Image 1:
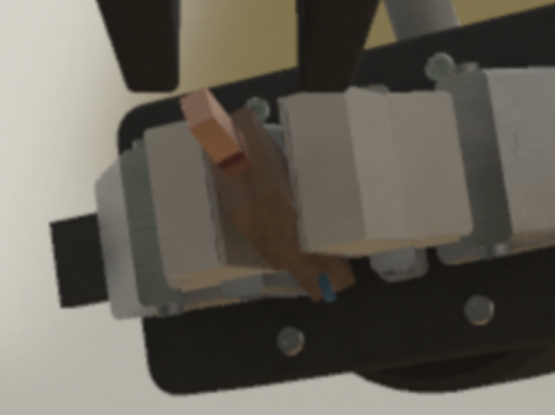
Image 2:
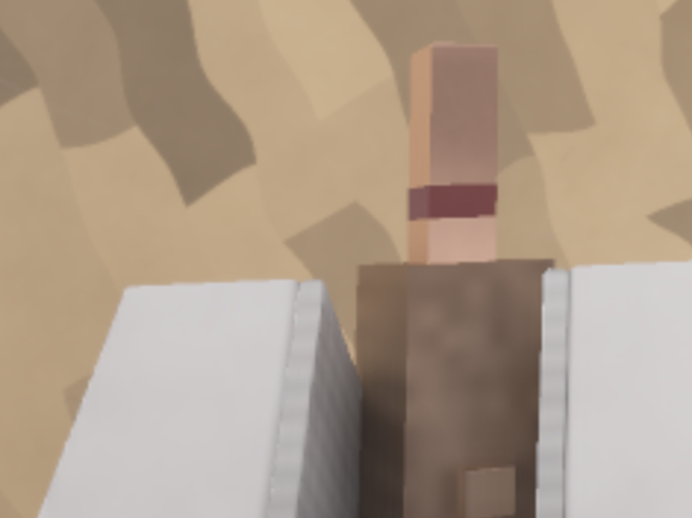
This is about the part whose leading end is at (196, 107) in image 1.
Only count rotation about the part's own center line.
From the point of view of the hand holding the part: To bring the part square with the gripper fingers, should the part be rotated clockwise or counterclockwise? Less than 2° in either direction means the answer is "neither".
counterclockwise
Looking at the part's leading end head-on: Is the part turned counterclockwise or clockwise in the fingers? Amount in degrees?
19° counterclockwise
